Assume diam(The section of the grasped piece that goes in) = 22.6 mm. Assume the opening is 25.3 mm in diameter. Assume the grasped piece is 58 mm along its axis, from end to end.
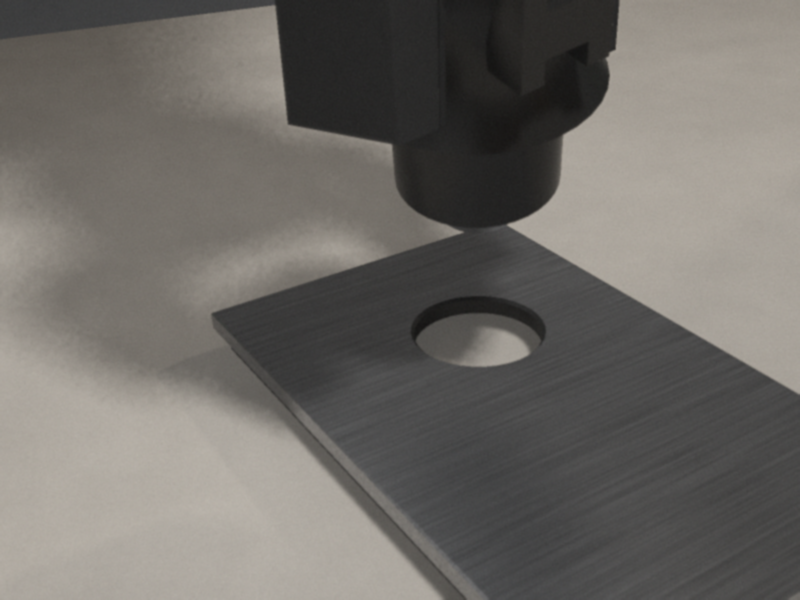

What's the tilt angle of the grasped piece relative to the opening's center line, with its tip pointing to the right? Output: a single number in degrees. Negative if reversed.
0.4
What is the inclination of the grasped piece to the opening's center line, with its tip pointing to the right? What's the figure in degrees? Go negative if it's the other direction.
0.4
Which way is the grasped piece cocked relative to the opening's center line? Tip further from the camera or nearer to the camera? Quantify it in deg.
16.5° further
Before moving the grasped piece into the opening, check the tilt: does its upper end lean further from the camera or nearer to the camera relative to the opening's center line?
nearer
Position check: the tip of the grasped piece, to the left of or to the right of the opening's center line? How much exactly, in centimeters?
0.01 cm left
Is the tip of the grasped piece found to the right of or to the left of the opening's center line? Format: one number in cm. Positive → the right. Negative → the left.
-0.01
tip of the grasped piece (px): [477, 205]
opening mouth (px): [478, 329]
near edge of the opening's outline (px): [478, 364]
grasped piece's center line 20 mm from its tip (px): [476, 116]
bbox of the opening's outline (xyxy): [414, 297, 542, 364]
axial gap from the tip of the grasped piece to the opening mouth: 2.69 cm
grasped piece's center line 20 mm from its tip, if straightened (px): [477, 101]
